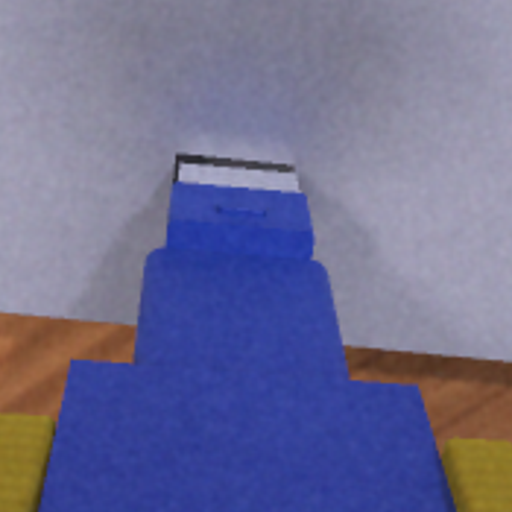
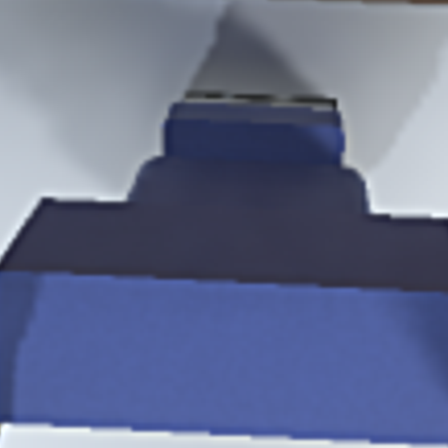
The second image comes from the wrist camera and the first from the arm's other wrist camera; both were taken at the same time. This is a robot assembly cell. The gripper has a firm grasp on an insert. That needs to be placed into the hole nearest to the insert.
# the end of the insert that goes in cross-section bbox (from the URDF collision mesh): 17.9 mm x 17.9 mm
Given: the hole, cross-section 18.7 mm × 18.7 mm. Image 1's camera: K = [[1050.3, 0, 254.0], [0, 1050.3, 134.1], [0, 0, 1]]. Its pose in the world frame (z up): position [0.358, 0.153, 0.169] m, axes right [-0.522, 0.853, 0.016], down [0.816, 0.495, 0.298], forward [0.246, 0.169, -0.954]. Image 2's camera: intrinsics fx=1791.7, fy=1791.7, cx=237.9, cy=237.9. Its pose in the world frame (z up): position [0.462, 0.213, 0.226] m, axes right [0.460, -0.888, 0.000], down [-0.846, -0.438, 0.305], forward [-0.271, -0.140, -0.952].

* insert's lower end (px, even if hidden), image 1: (231, 217)
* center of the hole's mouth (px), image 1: (229, 215)
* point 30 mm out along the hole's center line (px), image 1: (227, 300)
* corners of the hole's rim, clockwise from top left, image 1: (175, 152), (295, 165), (280, 274), (164, 263)
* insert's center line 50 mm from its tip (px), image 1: (240, 417)
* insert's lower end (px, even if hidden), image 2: (254, 171)
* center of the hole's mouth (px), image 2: (257, 169)
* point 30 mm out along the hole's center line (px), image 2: (260, 245)
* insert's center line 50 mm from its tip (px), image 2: (243, 272)
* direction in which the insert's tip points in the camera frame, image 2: [0.03, -0.23, 0.97]
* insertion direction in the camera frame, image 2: [0.00, -0.30, 0.95]
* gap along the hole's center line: 1 mm
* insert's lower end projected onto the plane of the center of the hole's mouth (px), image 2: (254, 169)
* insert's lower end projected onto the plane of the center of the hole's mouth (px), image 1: (231, 215)
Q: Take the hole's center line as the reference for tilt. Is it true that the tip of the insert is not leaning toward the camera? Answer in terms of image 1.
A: No
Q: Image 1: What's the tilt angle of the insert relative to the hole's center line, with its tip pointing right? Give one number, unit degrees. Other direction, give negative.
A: -1
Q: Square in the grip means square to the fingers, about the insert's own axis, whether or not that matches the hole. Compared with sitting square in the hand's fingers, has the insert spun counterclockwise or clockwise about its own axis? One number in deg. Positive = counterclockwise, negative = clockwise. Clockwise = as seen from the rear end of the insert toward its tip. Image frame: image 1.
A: -3
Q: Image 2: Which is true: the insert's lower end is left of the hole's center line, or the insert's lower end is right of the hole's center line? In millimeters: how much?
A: 0 mm
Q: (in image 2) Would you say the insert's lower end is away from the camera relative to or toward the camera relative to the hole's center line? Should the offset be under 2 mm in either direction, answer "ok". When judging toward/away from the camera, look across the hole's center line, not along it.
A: ok
